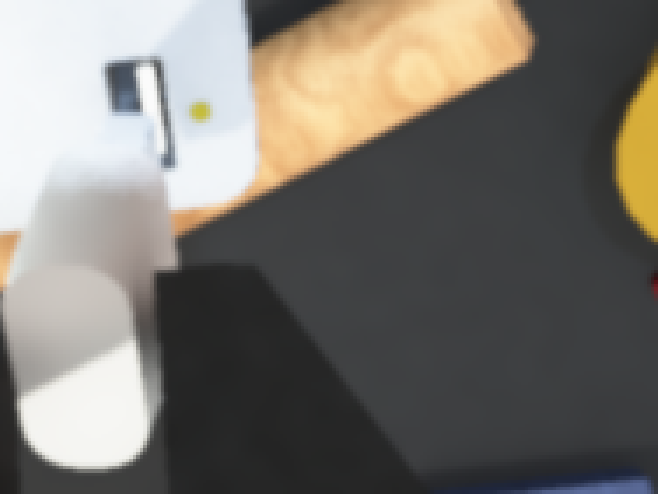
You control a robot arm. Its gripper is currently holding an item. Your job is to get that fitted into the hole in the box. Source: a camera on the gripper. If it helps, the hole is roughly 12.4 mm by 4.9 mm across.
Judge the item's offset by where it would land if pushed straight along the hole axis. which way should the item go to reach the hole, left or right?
right

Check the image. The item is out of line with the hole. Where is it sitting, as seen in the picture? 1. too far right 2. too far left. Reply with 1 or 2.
2

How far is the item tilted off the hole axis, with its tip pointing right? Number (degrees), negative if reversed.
+11

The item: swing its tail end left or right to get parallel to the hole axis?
right

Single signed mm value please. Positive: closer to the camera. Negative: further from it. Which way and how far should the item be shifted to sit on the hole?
2.1

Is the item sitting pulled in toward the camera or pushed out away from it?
Pushed out away from the camera, 2.1 mm.

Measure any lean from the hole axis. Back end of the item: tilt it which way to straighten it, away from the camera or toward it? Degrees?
Away from the camera, 10°

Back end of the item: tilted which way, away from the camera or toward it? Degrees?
Toward the camera, 10°

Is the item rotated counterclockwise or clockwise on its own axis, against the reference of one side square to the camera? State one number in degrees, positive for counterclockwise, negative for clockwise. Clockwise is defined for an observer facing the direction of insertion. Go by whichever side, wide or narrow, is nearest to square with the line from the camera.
+22
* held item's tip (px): (138, 174)
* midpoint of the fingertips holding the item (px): (85, 299)
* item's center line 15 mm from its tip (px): (109, 262)
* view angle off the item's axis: 30 degrees
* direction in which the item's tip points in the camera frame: [0.11, -0.48, 0.87]
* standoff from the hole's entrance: 5.5 mm
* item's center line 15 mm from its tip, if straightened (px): (146, 287)
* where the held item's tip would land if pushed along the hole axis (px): (135, 136)
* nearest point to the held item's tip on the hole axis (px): (145, 154)
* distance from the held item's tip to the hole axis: 2.2 mm
